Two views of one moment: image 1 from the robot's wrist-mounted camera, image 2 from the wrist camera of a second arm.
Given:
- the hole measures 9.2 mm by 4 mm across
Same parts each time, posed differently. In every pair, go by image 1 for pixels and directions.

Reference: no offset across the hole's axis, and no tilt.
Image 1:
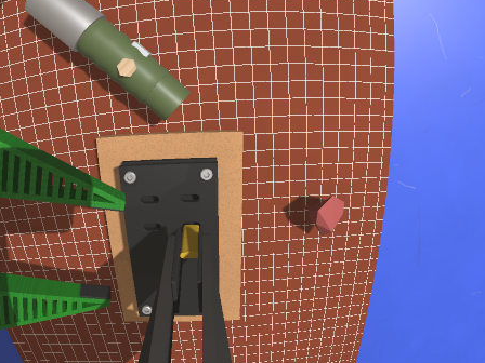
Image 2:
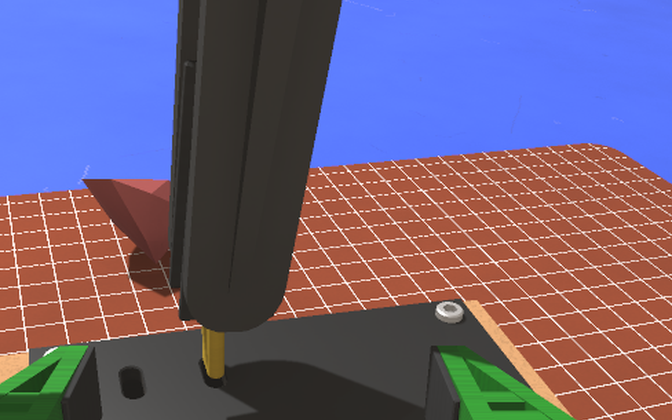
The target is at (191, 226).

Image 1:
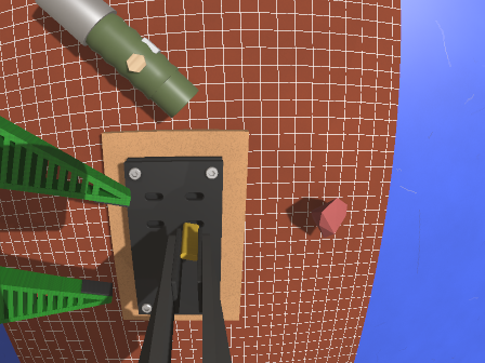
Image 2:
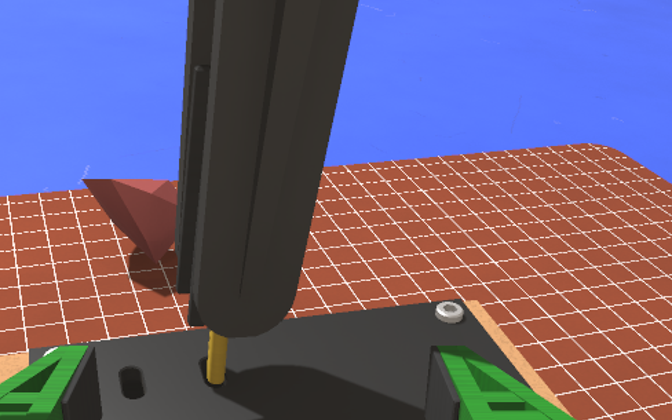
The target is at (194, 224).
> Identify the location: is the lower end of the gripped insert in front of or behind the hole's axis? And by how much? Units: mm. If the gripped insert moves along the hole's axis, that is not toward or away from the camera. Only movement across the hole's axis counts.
Behind, 0.3 mm
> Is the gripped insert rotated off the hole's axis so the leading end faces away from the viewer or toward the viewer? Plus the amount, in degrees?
Toward, 4°
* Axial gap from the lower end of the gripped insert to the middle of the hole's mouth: 1.6 mm

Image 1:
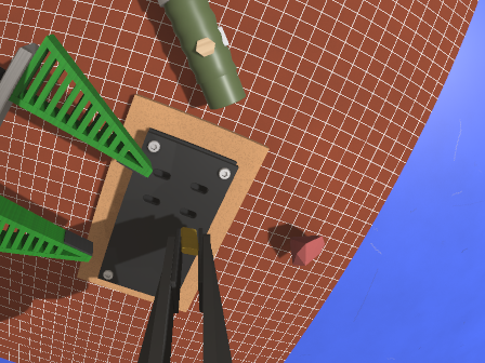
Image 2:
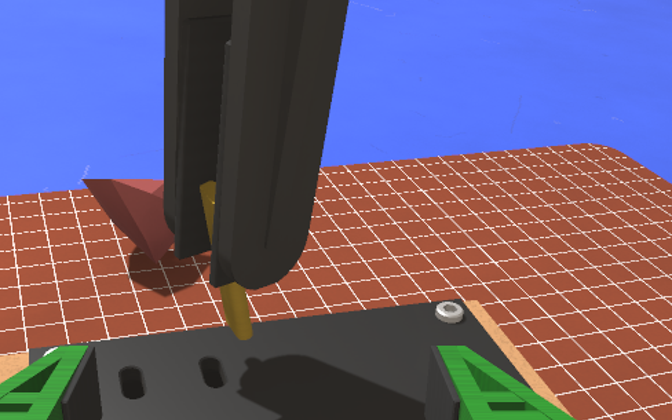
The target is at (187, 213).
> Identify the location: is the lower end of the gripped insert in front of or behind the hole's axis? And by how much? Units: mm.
Behind, 6.1 mm
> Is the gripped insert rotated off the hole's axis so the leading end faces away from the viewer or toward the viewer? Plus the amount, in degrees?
Away, 10°
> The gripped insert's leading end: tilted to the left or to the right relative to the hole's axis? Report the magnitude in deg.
Left, 2°
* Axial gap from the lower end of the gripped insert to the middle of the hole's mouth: 7.7 mm

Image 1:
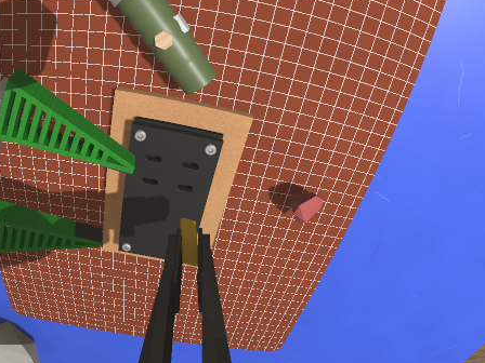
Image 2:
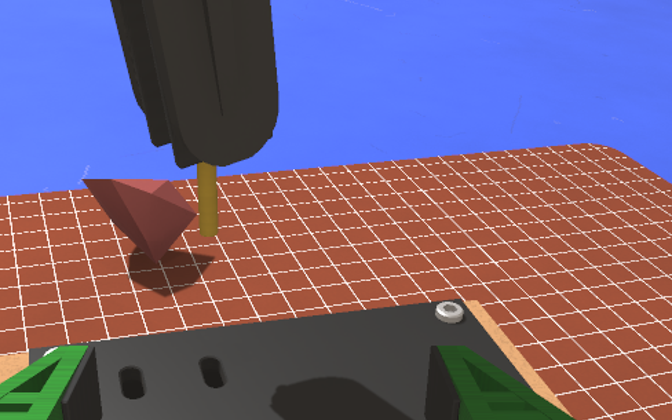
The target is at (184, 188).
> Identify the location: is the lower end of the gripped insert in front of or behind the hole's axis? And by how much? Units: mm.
Behind, 0.4 mm
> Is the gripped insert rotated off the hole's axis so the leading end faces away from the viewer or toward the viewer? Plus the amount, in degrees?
0°
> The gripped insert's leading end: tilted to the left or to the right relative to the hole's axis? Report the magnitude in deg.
Left, 7°
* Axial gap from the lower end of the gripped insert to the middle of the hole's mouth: 28.8 mm

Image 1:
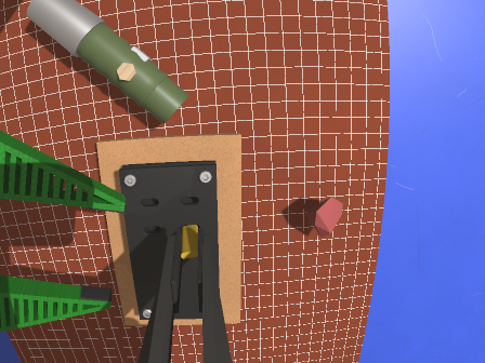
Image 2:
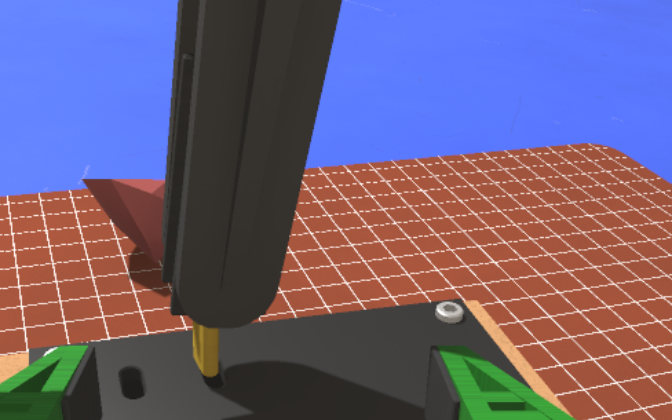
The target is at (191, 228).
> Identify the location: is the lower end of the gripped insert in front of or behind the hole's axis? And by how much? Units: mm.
In front, 1.4 mm
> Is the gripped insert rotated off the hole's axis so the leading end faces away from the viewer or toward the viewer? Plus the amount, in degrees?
0°
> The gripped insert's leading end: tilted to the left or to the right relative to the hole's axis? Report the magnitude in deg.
Left, 2°
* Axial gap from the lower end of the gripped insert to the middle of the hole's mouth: 2.4 mm

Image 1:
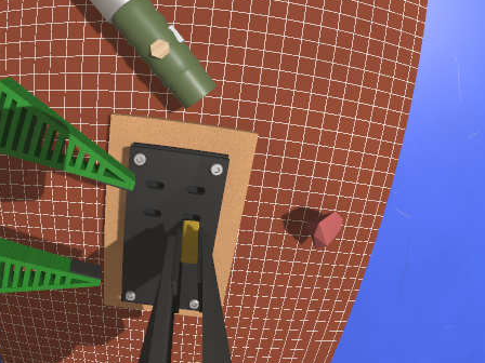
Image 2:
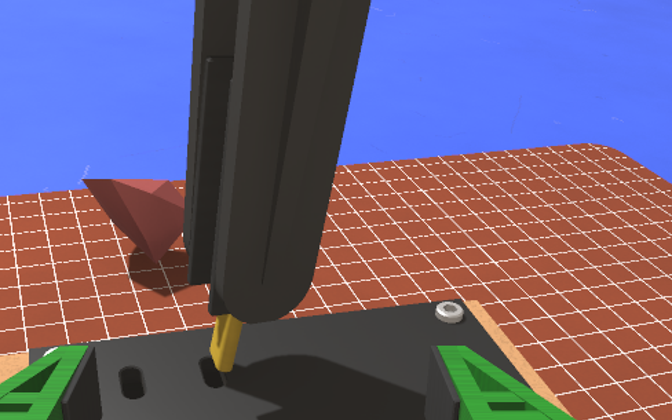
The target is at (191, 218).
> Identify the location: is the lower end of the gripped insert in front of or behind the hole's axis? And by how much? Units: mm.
Behind, 1.5 mm
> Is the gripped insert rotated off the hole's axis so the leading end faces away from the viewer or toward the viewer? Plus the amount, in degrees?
Toward, 11°
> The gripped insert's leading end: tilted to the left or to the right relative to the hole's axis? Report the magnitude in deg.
Left, 1°
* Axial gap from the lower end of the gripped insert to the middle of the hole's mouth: 2.6 mm
